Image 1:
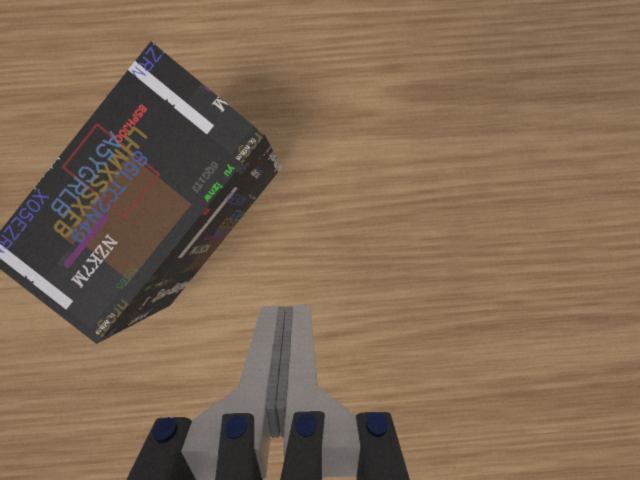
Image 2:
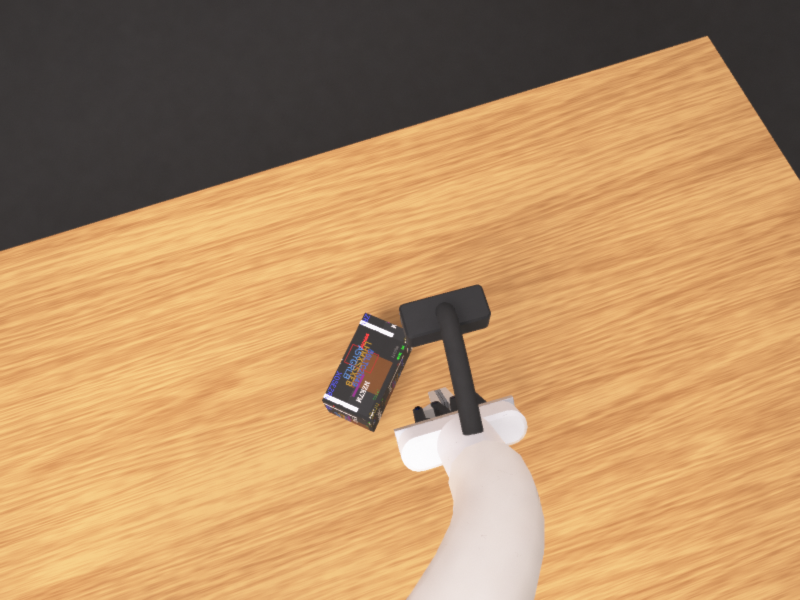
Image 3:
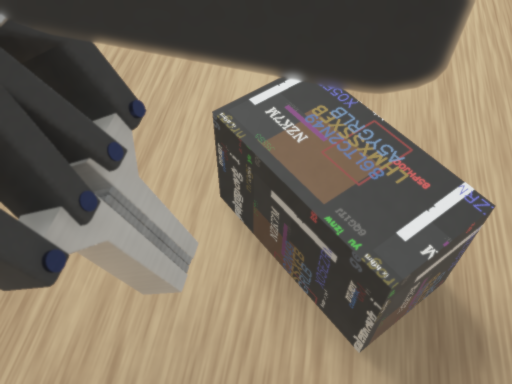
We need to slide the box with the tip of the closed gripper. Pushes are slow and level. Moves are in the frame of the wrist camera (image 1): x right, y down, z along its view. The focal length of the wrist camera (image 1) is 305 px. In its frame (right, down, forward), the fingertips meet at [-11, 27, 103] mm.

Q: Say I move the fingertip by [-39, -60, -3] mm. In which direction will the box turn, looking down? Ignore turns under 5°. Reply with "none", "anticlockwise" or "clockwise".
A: anticlockwise
